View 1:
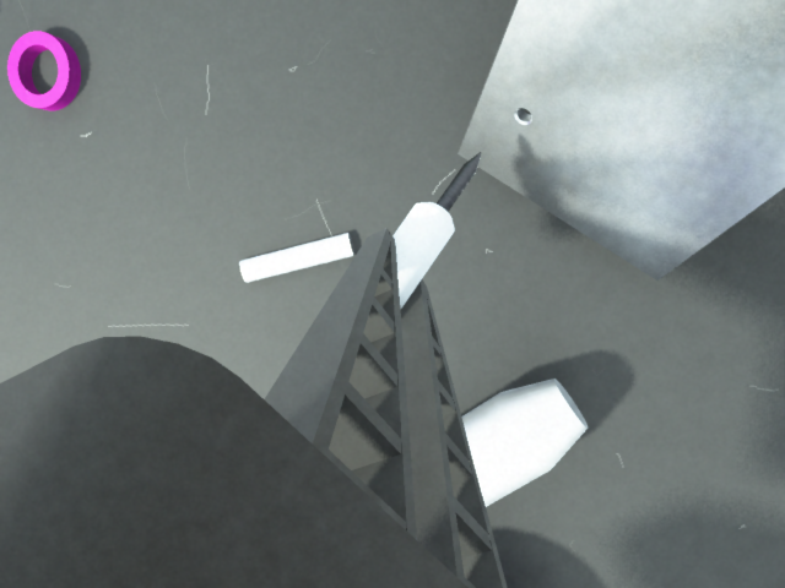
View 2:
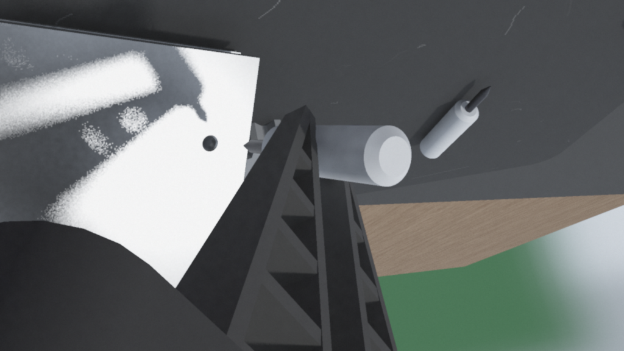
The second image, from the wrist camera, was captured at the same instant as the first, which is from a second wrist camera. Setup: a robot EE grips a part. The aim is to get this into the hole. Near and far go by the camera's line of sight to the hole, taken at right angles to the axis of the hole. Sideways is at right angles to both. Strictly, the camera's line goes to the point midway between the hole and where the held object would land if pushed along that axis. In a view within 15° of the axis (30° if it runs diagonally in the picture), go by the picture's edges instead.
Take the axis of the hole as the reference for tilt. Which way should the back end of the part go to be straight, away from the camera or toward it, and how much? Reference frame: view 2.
Away from the camera, 5 degrees.

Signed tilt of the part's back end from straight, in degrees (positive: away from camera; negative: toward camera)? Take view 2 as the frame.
-5°

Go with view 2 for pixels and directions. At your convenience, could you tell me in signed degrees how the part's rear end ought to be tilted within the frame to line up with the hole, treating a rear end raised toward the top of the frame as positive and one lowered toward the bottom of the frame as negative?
-9°

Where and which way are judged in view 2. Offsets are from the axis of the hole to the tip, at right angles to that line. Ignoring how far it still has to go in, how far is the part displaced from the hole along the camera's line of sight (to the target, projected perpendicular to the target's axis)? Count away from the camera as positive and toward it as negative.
+2 mm

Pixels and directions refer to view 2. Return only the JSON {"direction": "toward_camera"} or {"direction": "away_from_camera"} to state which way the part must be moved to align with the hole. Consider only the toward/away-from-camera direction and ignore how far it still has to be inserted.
{"direction": "toward_camera"}

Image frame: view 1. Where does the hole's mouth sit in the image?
(523, 116)

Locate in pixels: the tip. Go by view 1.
(480, 152)

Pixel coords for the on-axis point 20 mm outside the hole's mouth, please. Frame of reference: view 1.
(486, 165)

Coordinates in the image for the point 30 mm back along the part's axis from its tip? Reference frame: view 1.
(416, 243)

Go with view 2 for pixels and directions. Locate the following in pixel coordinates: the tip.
(243, 145)

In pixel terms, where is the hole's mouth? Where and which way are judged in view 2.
(210, 143)

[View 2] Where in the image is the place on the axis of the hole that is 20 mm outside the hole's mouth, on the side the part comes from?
(239, 159)

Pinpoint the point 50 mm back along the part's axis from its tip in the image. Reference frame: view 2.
(348, 153)

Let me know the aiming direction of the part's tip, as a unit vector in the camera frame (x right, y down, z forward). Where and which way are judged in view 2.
[-0.53, -0.07, 0.84]

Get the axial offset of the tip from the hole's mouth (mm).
15 mm

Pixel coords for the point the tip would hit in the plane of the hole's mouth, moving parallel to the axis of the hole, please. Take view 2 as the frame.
(221, 134)

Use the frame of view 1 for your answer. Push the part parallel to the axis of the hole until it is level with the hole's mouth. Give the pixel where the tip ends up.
(508, 116)
